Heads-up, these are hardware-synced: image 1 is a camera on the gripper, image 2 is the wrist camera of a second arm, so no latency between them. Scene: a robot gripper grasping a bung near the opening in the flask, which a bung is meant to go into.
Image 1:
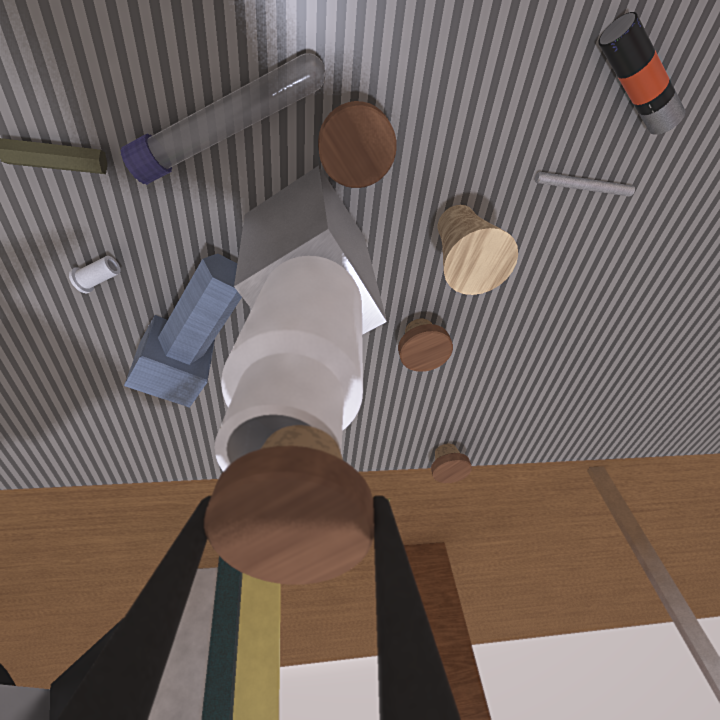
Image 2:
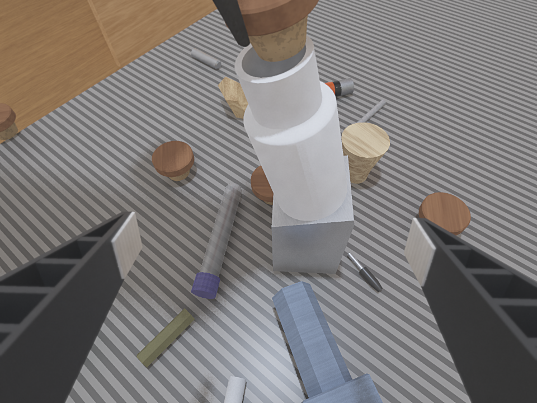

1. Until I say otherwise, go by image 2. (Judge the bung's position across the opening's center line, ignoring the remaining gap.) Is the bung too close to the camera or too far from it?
Too far

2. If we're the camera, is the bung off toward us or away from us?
away from us

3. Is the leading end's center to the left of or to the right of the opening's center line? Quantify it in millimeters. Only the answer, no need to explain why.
4.6 mm right
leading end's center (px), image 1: [302, 455]
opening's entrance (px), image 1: [278, 455]
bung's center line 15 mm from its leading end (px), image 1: [295, 495]
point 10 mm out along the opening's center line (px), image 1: [272, 481]
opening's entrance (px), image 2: [273, 55]
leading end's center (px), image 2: [281, 45]
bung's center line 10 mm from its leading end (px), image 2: [275, 24]
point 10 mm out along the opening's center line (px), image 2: [267, 34]
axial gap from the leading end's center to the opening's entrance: 0.2 mm
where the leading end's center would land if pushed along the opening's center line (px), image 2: [281, 46]
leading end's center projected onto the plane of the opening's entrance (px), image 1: [302, 455]

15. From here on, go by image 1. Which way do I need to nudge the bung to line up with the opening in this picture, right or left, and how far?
Left, 6.7 mm

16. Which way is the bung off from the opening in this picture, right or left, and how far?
Right, 6.7 mm
